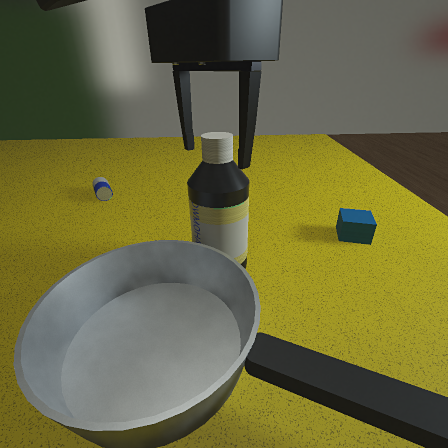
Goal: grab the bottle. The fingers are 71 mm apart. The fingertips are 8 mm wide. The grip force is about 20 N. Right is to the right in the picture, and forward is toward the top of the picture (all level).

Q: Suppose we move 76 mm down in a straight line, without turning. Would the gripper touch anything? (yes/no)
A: yes
